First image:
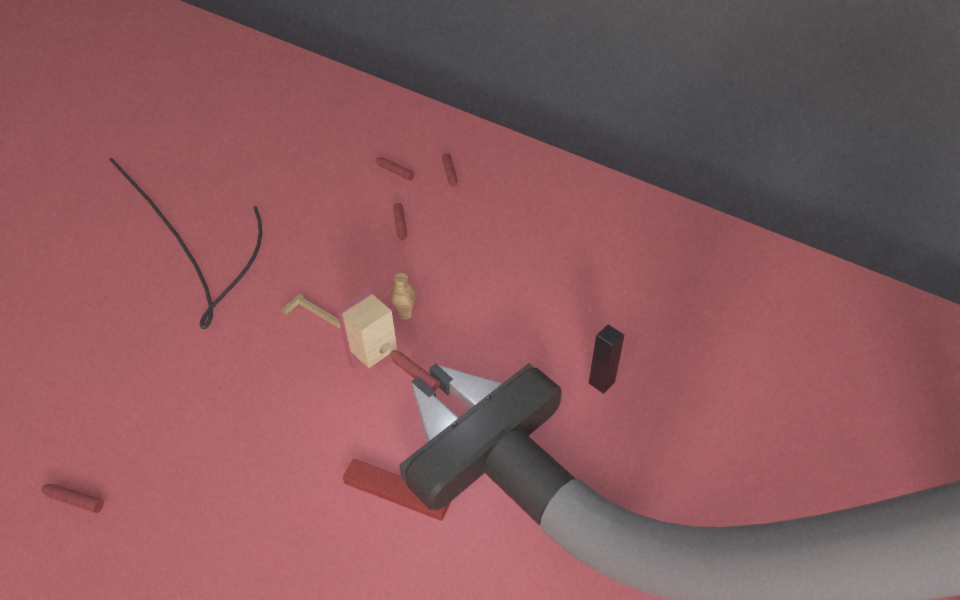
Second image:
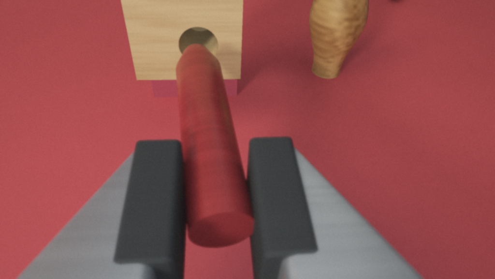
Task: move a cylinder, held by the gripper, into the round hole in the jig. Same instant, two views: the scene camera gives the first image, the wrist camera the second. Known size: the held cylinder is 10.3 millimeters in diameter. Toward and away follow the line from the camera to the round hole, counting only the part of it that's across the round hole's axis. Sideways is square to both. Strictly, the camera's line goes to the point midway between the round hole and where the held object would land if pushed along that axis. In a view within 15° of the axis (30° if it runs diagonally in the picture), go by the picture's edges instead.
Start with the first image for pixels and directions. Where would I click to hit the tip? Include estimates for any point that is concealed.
[392, 353]
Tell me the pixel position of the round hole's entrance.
[384, 348]
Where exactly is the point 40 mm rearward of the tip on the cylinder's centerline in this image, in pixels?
[428, 381]
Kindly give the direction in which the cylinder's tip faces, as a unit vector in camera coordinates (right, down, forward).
[-0.75, -0.52, 0.40]
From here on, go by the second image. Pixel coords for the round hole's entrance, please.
[198, 45]
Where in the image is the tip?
[196, 55]
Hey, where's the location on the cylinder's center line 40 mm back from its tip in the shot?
[216, 189]
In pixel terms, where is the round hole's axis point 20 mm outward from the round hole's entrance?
[196, 88]
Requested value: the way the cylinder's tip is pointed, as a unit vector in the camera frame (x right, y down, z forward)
[-0.18, -0.72, 0.68]
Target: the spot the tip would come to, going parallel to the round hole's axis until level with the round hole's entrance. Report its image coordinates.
[197, 35]
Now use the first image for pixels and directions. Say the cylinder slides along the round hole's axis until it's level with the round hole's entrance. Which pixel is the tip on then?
[384, 346]
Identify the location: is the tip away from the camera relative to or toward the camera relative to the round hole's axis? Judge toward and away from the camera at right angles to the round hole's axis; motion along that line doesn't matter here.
Toward
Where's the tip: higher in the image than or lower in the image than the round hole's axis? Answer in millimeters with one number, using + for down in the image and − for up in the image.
-1
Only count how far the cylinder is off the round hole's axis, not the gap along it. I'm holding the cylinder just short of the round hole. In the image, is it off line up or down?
up
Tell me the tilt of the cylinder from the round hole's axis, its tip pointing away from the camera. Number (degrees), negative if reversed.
-5
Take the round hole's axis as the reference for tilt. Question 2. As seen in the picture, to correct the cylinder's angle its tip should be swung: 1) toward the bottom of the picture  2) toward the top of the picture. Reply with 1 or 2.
2
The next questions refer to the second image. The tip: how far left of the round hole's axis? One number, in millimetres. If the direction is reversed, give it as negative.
0
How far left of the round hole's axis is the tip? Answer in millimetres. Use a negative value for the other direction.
0
